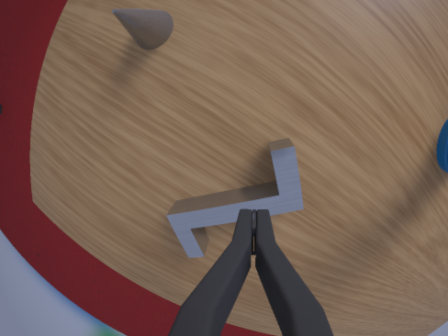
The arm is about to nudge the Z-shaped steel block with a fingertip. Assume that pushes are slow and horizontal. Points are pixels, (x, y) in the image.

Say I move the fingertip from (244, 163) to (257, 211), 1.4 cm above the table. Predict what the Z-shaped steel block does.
It slides, and turns clockwise by about 25° (seen from above).
